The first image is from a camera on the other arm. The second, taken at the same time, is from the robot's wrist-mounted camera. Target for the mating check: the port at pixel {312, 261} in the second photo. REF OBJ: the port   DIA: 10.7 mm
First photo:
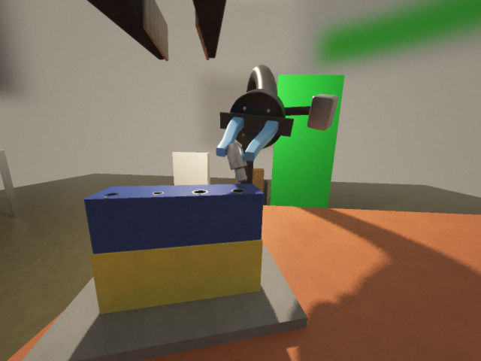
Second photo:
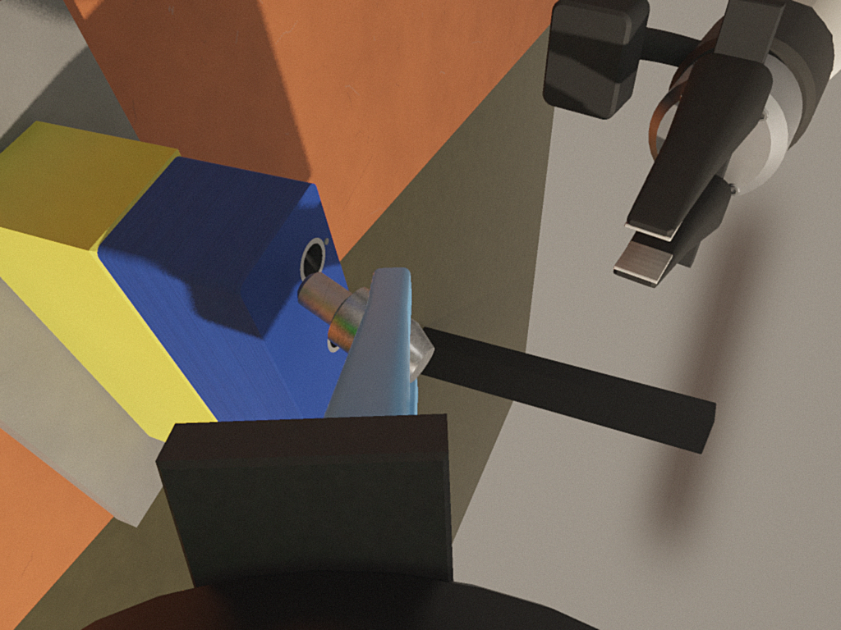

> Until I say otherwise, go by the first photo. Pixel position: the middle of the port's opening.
(238, 190)

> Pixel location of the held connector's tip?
(242, 181)

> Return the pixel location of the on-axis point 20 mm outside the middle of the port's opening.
(239, 169)

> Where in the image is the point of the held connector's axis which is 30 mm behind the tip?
(234, 151)

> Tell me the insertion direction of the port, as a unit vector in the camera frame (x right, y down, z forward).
[-0.02, 0.98, 0.20]

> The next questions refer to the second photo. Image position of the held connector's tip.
(306, 285)

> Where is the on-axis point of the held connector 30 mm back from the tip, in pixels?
(397, 348)

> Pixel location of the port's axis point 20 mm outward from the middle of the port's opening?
(377, 277)

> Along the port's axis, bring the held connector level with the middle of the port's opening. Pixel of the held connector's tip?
(286, 280)

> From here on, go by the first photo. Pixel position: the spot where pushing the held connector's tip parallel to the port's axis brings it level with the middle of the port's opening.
(242, 187)

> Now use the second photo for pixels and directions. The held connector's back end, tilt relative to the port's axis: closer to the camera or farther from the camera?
farther

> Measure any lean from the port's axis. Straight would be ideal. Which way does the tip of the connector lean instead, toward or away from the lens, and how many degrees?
Toward the lens, 4°

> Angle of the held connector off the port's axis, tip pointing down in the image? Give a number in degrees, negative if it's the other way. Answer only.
-19

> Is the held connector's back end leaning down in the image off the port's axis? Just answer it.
yes

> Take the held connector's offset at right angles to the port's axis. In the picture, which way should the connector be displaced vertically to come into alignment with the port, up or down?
Up

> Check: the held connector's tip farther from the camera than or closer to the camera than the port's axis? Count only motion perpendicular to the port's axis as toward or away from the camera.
closer
